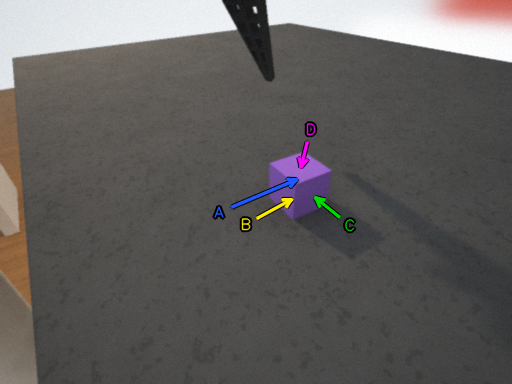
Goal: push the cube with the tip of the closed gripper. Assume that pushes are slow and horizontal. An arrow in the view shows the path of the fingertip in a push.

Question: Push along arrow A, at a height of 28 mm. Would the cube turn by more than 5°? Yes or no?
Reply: Yes
